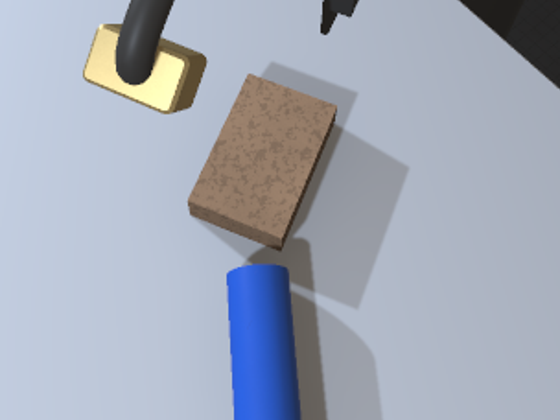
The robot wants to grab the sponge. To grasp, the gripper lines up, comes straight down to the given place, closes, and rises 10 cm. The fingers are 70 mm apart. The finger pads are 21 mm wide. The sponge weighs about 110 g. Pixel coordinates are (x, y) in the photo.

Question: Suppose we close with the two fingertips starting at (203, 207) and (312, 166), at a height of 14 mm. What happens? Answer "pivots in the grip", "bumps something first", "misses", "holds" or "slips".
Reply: bumps something first
